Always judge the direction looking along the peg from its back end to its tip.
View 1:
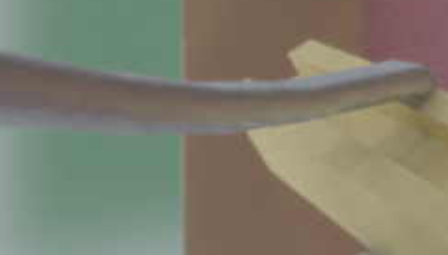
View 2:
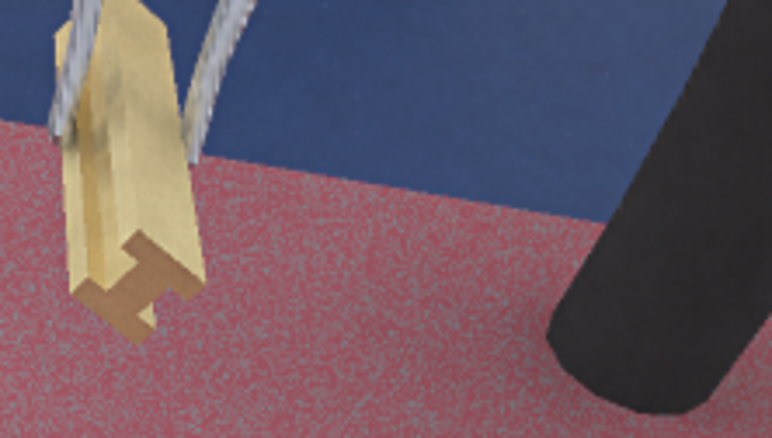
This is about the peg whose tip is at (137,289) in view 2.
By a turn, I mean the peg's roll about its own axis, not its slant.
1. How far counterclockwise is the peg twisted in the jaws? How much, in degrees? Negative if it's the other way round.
28
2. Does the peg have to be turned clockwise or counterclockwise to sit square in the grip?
clockwise
